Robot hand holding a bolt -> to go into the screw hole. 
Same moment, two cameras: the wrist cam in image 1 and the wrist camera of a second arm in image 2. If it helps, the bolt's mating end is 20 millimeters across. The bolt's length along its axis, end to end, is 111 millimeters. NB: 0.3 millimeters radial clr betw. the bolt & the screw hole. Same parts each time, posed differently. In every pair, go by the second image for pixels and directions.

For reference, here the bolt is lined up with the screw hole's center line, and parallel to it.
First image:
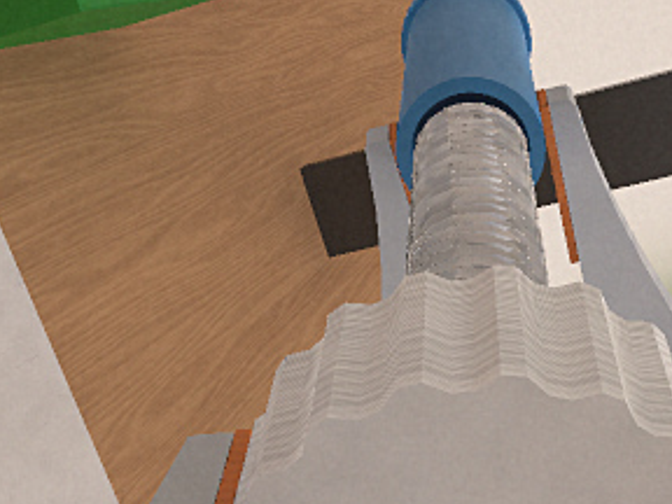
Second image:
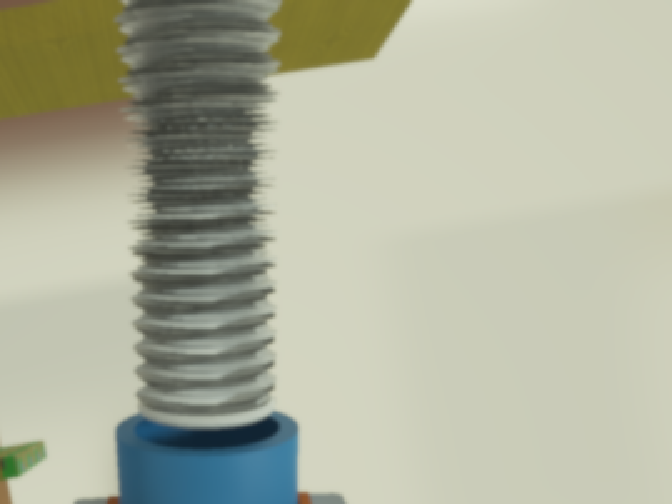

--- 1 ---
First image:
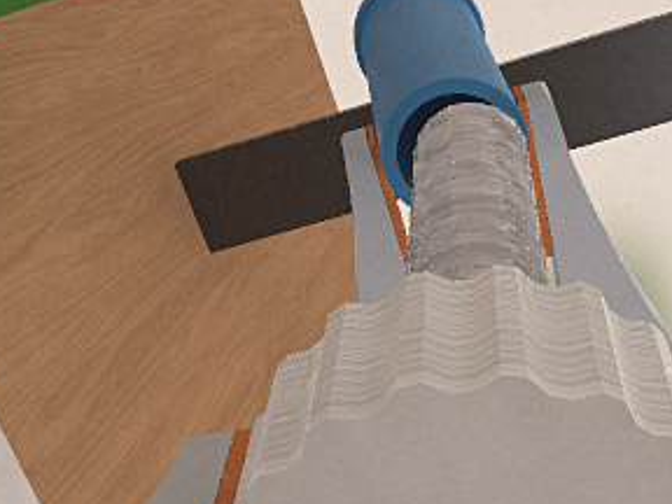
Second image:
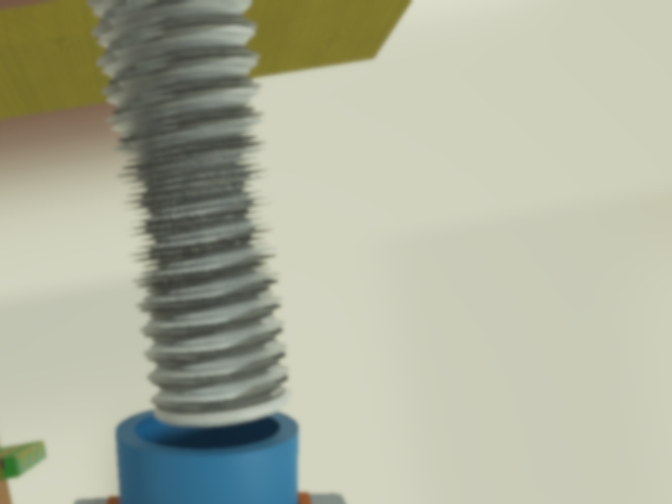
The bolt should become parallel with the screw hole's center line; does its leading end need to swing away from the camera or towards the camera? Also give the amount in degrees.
2° away

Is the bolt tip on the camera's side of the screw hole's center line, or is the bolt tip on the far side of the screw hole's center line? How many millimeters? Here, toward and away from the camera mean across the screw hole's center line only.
0 mm
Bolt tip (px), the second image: (222, 408)
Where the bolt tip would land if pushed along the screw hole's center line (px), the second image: (223, 427)
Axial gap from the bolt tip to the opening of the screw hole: 3 mm

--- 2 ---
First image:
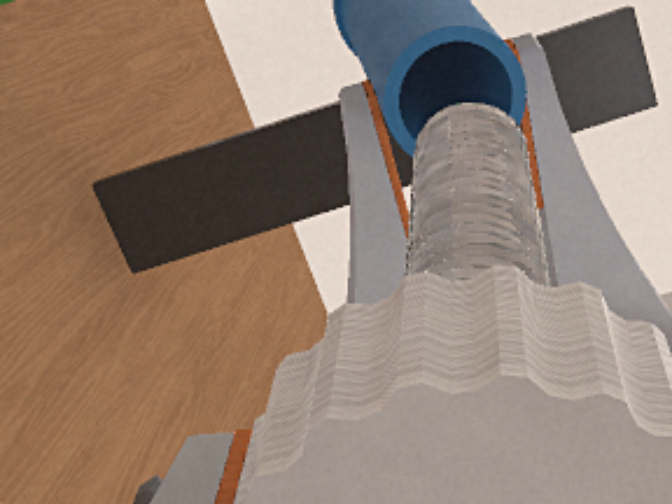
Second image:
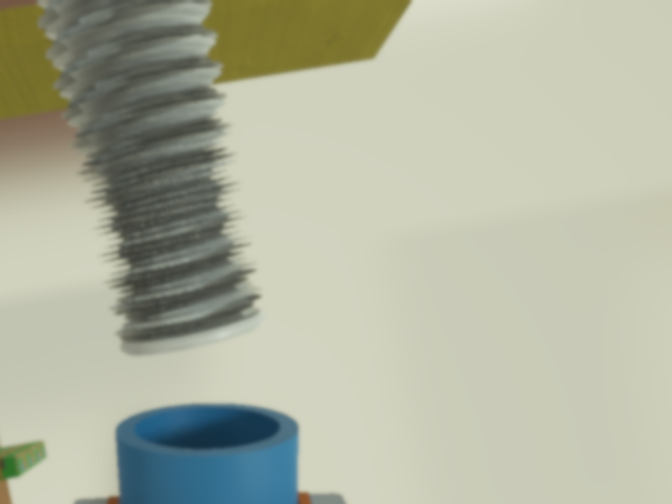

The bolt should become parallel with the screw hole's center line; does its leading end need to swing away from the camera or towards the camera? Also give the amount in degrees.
3° away

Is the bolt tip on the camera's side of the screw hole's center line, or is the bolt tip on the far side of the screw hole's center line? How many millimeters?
5 mm to the camera's side
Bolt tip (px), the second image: (194, 337)
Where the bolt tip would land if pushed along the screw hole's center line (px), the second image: (196, 438)
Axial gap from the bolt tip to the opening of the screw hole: 14 mm
